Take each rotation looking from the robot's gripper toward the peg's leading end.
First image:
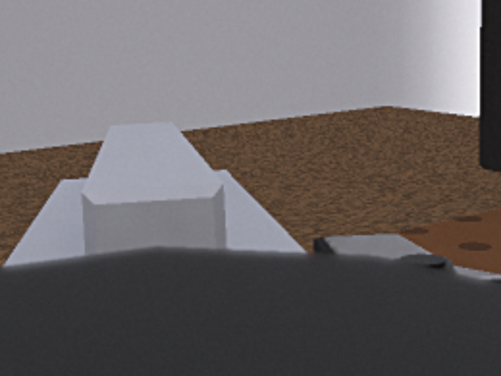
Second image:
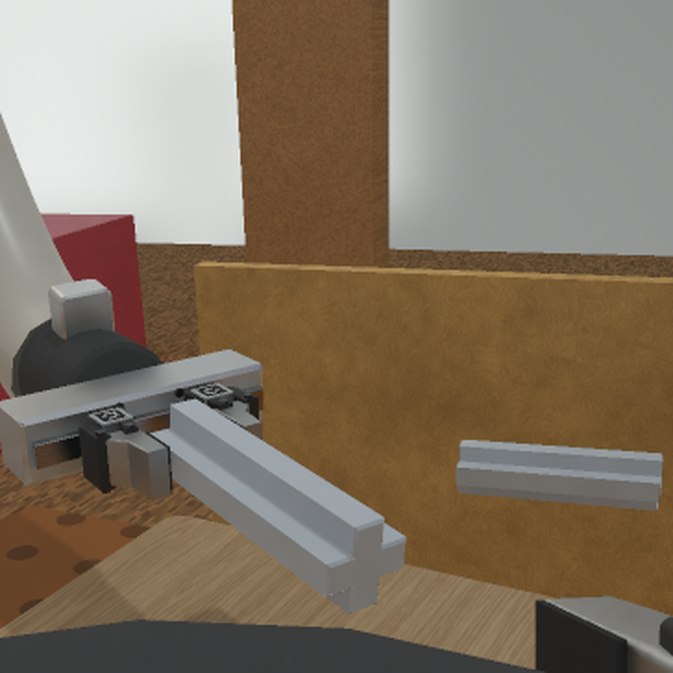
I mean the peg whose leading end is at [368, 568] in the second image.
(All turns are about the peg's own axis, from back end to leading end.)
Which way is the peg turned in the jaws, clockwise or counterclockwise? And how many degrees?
counterclockwise, 1°
